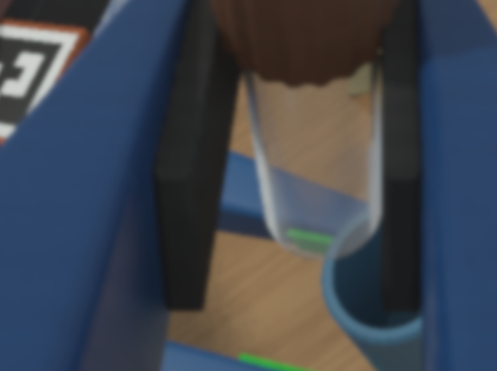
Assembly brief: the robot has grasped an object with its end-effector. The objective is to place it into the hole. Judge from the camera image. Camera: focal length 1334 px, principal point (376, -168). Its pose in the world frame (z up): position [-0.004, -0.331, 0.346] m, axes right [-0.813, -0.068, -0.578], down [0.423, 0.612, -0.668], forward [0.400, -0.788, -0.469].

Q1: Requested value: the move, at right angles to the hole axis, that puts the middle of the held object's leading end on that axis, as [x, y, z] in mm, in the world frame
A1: [-2.1, 0.2, -0.8]
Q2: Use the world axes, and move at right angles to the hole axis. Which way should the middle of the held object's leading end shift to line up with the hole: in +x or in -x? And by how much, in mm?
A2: -x, 2.1 mm
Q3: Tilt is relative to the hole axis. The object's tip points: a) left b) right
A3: a
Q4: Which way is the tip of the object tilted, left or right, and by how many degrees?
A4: Left, 15 degrees
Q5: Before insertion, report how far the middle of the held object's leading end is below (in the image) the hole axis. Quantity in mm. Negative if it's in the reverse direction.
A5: -0.2
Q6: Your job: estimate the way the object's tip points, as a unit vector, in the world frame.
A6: [0.57, -0.20, -0.80]
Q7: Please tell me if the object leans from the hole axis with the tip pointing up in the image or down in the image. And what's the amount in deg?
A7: down, 1°
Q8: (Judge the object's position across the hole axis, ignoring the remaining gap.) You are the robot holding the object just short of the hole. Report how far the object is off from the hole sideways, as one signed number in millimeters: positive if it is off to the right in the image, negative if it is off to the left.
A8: -2.2 mm
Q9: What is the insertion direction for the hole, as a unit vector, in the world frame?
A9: [0.35, -0.22, -0.91]
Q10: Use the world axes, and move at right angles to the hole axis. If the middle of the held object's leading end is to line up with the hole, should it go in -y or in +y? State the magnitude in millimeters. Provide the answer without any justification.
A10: +y, 0.2 mm
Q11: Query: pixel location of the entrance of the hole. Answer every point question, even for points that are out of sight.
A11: (389, 269)
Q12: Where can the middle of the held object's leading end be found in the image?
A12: (323, 208)
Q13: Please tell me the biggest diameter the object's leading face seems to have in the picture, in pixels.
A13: 105 px
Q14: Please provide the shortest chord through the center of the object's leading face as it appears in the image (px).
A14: 98 px
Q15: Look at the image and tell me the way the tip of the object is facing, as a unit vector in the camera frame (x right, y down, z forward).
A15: [0.01, 0.65, 0.76]
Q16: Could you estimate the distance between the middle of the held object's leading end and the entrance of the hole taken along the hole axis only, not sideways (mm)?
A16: 14.0 mm
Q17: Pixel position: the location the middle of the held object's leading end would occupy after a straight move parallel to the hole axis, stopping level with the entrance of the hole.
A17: (366, 269)
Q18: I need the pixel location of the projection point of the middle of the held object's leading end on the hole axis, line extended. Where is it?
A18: (348, 208)
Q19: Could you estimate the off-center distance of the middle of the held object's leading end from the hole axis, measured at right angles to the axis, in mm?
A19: 2.2 mm
